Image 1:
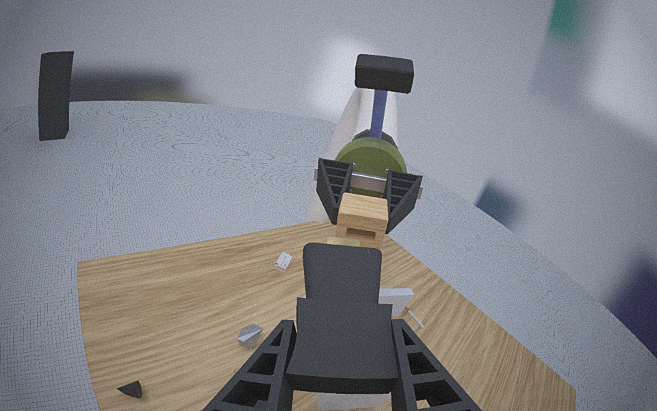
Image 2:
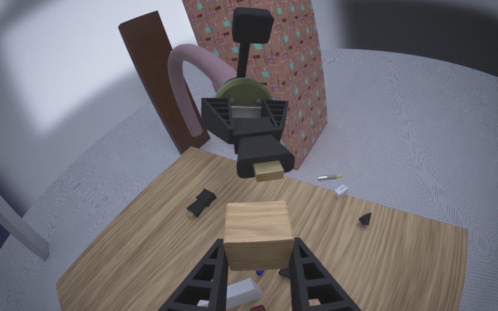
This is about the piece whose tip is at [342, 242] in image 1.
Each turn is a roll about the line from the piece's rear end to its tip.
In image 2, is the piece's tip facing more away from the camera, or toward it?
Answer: Toward
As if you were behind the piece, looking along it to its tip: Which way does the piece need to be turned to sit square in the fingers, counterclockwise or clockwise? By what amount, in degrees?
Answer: 8° counterclockwise
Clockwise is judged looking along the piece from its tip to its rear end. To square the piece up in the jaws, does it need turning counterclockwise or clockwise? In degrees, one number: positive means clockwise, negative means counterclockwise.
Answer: 8
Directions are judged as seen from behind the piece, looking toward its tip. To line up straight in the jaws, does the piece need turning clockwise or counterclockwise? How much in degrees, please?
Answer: 8° counterclockwise
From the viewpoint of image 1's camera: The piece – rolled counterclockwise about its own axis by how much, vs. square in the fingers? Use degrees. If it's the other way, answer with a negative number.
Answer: -8
